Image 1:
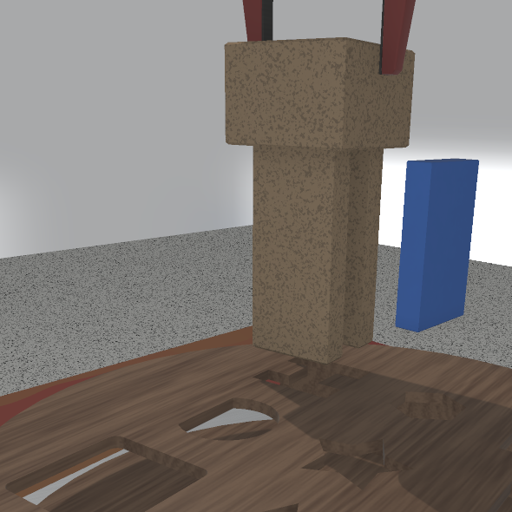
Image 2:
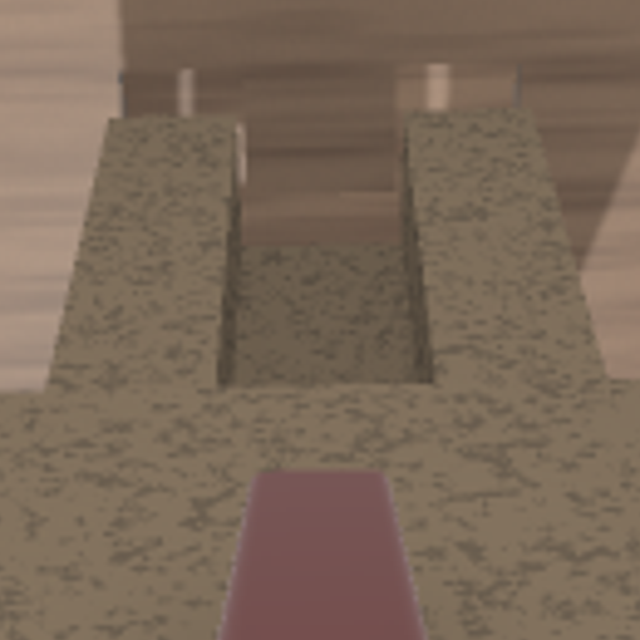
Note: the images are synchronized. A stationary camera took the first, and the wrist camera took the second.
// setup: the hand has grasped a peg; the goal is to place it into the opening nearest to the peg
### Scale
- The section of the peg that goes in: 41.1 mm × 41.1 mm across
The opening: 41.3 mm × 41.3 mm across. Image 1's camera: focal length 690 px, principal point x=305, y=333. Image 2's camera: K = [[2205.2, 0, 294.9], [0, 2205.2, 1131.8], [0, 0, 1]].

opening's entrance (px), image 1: x=312, y=374
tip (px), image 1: x=313, y=345
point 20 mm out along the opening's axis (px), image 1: x=314, y=334
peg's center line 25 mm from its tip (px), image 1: x=315, y=294
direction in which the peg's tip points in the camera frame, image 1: [-0.02, 0.95, 0.30]
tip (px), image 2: x=322, y=320
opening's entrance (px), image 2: x=322, y=272
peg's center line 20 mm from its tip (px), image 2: x=324, y=394
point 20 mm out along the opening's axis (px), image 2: x=322, y=338
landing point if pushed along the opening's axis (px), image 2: x=321, y=272
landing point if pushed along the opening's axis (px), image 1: x=312, y=374
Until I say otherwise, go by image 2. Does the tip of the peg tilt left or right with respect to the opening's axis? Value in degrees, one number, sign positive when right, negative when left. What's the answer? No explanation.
0
